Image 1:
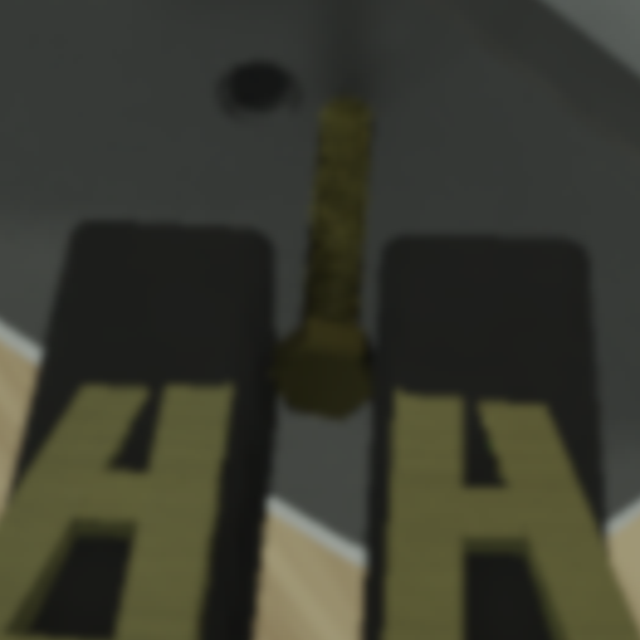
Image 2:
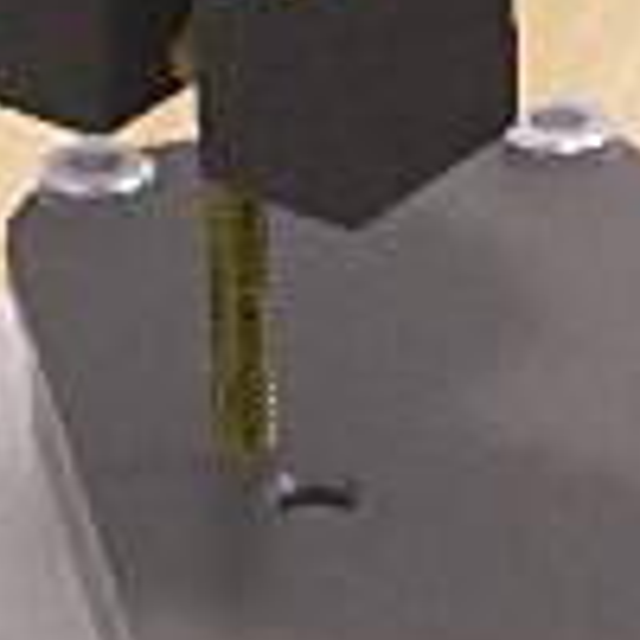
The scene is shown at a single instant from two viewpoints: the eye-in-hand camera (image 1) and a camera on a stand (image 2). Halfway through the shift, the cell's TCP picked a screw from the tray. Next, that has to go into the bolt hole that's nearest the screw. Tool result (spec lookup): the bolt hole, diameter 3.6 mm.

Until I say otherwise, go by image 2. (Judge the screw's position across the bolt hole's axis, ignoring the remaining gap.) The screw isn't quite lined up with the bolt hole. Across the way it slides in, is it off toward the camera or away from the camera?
away
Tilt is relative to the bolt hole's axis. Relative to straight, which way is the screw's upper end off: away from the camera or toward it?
Its upper end is off toward the camera.
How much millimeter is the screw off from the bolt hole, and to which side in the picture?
3.2 mm to the left
